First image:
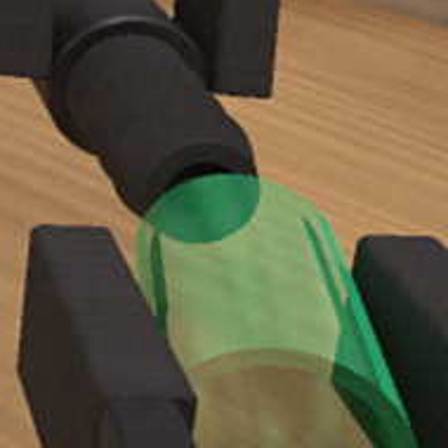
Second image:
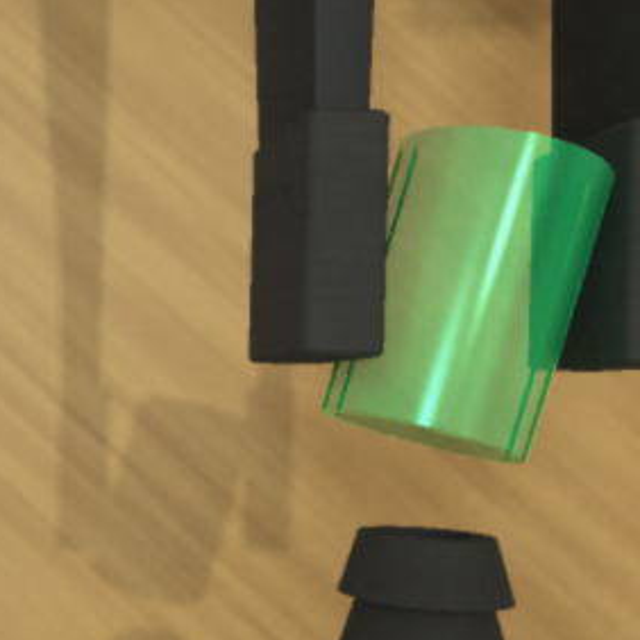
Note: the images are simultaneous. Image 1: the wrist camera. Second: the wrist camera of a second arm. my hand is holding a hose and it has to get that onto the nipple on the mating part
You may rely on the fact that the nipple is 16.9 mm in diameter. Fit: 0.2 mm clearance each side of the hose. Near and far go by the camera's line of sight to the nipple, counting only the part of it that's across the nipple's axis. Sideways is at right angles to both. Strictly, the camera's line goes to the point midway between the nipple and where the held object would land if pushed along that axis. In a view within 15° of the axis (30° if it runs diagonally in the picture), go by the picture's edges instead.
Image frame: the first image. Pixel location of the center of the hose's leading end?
[235, 259]

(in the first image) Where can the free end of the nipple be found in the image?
[202, 194]

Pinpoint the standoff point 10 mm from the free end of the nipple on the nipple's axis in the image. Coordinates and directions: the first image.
[236, 243]

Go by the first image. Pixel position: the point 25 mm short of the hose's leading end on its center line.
[271, 414]

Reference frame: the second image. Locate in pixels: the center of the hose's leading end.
[419, 436]

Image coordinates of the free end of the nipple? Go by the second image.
[425, 533]

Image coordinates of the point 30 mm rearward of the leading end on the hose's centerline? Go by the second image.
[502, 163]

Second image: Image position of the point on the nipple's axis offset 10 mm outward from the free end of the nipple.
[429, 437]

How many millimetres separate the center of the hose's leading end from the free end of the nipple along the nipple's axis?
10.0 mm

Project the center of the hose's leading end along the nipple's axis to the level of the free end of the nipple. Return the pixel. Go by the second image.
[416, 531]

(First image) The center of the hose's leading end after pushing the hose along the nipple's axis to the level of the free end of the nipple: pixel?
[200, 209]

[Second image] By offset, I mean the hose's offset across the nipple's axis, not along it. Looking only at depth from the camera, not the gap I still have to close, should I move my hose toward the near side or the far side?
Toward the near side.

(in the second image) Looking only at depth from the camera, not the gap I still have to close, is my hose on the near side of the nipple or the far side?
It's on the far side.

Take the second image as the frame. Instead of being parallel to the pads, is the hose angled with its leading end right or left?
Left

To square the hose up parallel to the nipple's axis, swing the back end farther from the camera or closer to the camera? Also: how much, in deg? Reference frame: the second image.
Closer, 7°

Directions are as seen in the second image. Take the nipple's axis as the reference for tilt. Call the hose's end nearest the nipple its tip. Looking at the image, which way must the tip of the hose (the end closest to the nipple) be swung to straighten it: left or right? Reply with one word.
right

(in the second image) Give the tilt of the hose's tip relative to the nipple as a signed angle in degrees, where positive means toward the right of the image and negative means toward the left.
-14°
